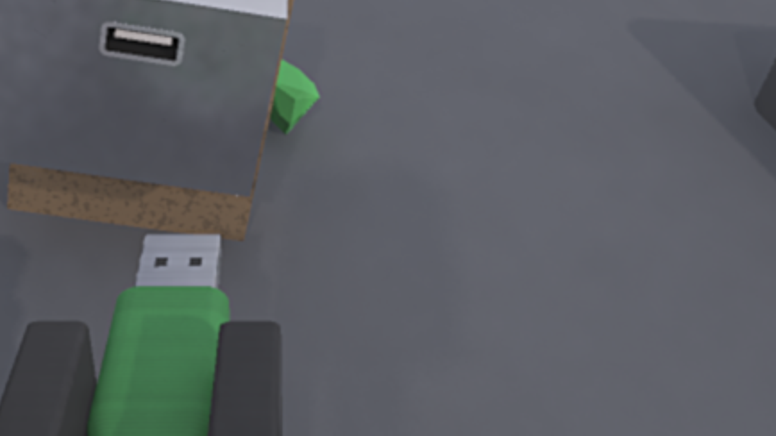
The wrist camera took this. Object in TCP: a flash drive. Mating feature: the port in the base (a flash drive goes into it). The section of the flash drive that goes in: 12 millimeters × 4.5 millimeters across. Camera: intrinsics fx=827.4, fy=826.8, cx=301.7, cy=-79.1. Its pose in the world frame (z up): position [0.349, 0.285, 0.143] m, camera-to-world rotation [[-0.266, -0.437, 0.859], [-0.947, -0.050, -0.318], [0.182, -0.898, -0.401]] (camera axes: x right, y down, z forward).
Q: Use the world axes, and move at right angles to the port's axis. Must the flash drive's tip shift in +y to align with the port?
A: yes
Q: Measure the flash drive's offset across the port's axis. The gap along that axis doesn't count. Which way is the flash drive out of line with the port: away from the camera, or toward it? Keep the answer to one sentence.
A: It is out of line away from the camera.
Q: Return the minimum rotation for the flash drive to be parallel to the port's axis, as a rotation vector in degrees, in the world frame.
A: [0, 0, 0]
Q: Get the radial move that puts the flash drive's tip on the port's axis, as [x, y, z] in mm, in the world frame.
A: [3.4, 12.3, 21.8]
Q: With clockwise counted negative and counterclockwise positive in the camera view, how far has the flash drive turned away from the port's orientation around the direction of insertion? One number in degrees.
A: +11°
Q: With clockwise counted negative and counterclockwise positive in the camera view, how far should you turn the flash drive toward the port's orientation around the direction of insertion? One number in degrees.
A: -11°
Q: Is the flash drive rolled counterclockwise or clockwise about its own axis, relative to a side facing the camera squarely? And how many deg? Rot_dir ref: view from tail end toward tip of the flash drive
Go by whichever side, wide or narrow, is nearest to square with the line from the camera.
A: 10 degrees counterclockwise
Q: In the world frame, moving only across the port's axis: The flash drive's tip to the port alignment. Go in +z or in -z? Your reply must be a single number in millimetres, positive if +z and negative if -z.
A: +21.8
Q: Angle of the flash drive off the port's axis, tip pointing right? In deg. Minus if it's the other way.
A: 0
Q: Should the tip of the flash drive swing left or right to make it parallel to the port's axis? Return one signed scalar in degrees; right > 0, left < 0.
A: 0
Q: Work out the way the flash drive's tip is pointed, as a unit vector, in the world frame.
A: [0.97, -0.26, 0.00]
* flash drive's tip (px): x=183, y=244
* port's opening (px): x=142, y=44
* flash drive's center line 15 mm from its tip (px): x=171, y=324
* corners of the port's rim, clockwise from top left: x=106, y=25, x=180, y=37, x=176, y=61, x=104, y=50
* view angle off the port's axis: 34 degrees
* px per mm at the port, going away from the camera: 4.9
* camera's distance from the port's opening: 14.7 cm
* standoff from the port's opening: 21.9 mm
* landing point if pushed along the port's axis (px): x=198, y=153
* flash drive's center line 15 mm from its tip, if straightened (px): x=170, y=324
